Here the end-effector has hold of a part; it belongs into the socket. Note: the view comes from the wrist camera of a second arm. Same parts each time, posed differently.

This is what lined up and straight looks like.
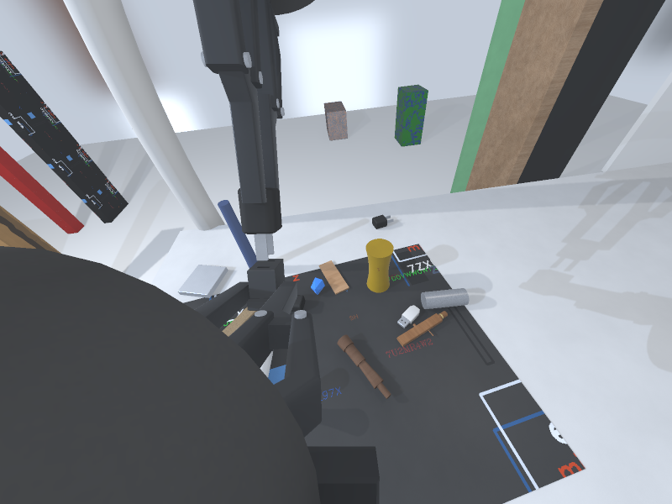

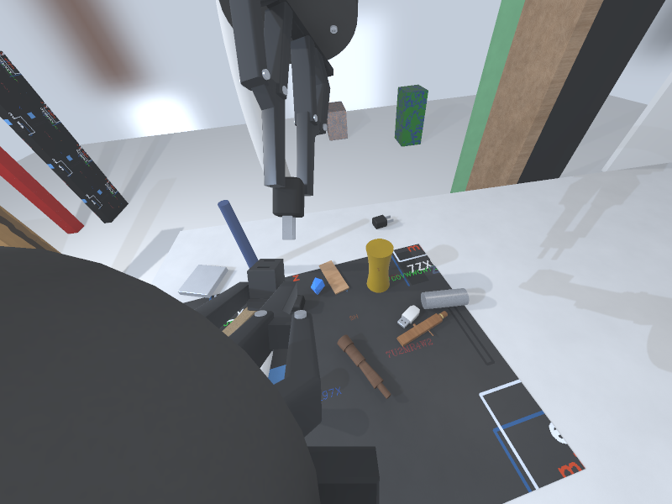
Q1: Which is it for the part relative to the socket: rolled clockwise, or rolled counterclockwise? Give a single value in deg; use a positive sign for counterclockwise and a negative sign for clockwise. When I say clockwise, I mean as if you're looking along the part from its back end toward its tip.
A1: 0
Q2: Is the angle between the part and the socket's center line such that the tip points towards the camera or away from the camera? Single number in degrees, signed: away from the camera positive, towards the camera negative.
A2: -10
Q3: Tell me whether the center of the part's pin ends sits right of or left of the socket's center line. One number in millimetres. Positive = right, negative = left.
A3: 14.9
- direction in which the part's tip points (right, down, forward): [-0.01, 1.00, 0.06]
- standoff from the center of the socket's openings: 9.6 mm

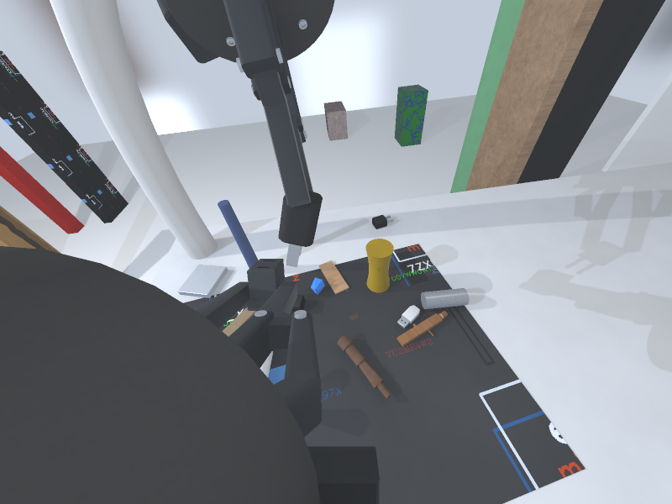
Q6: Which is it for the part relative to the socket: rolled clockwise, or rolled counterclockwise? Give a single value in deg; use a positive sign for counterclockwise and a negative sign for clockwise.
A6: 0
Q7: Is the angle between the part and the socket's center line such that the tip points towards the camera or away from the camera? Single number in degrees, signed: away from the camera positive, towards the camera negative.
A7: 18
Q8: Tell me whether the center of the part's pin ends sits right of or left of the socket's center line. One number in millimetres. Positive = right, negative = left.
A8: 15.5
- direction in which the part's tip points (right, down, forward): [-0.24, 0.85, 0.48]
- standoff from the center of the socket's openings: 2.5 mm

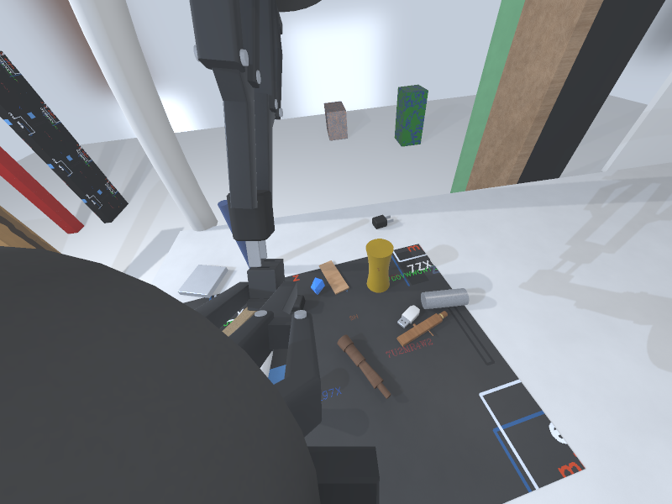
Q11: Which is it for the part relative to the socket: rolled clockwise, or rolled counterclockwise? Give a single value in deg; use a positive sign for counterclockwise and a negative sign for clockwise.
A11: 1
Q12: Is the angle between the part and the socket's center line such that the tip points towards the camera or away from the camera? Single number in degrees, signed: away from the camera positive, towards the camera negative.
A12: 5
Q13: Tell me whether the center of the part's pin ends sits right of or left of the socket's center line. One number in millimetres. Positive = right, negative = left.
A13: -4.2
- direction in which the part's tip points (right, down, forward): [0.00, 0.94, 0.33]
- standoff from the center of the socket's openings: 2.3 mm

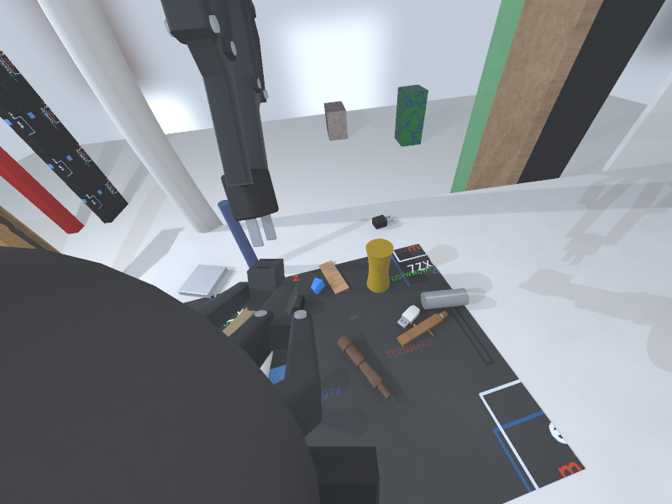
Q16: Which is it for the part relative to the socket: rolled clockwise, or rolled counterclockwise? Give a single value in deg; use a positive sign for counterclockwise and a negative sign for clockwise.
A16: -20
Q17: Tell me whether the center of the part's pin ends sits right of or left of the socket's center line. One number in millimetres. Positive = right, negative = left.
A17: 0.6
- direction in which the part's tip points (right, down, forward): [0.19, 0.94, 0.28]
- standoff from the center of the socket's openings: 12.9 mm

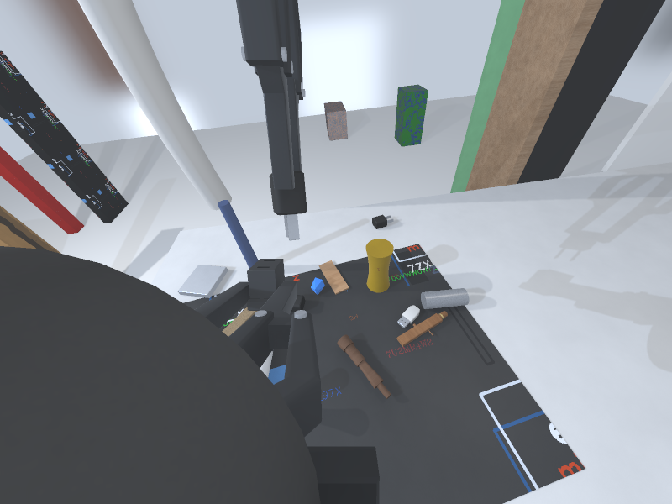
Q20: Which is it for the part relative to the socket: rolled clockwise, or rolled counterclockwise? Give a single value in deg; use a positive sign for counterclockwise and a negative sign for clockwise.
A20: 19
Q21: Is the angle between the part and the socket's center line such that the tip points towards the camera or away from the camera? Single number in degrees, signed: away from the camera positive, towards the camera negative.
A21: -1
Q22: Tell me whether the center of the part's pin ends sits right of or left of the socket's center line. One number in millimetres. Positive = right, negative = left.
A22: 16.6
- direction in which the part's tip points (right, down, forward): [0.05, 0.97, 0.25]
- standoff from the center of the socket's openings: 12.7 mm

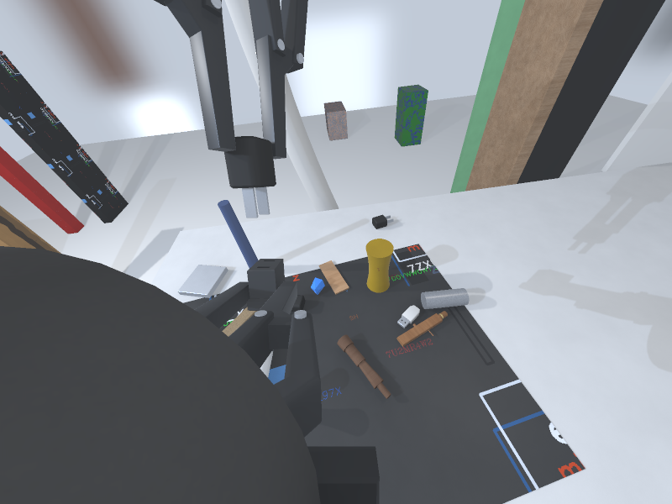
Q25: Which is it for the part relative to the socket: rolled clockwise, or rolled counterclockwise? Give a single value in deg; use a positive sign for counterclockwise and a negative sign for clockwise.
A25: -14
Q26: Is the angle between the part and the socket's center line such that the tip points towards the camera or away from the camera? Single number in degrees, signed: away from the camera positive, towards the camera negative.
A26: 2
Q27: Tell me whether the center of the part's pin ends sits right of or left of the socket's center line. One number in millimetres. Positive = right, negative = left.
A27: -1.8
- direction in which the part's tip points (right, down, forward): [0.04, 0.96, 0.29]
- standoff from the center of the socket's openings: 28.0 mm

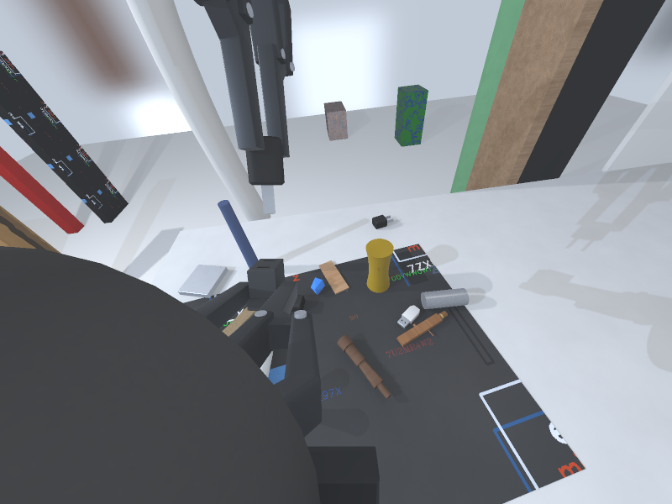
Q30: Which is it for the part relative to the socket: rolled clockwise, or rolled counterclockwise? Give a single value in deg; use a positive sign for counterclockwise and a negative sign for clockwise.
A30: 14
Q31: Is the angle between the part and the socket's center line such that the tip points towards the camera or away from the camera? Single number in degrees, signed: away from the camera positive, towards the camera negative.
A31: 0
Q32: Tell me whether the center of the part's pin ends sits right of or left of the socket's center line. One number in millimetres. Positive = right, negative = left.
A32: 4.3
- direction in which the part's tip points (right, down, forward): [0.01, 0.97, 0.25]
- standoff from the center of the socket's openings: 29.2 mm
